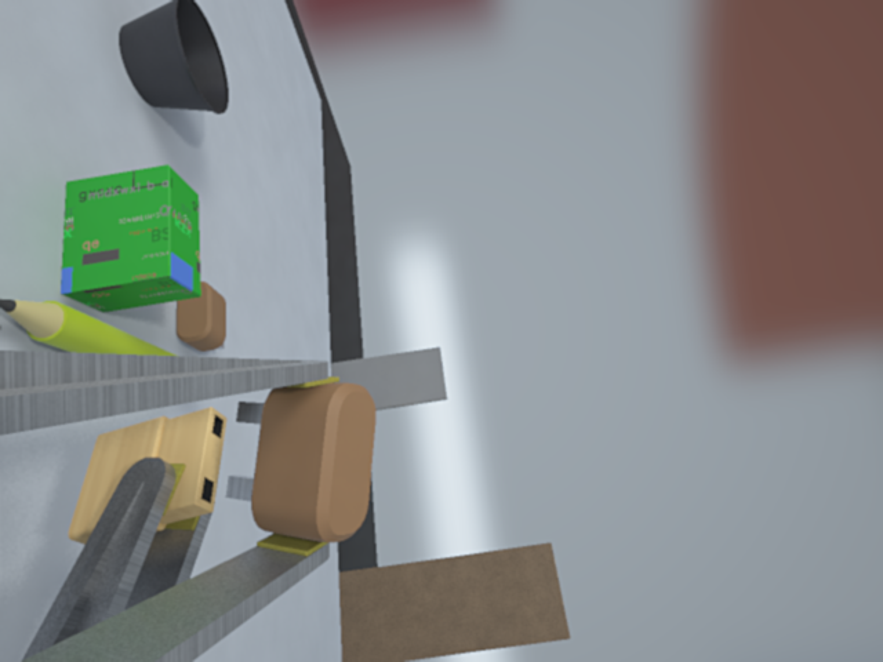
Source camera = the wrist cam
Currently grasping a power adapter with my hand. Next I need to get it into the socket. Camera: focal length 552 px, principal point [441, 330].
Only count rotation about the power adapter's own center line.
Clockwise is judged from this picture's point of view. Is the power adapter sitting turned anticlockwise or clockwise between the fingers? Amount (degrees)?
clockwise, 11°
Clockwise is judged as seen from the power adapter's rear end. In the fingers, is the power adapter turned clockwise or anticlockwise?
clockwise
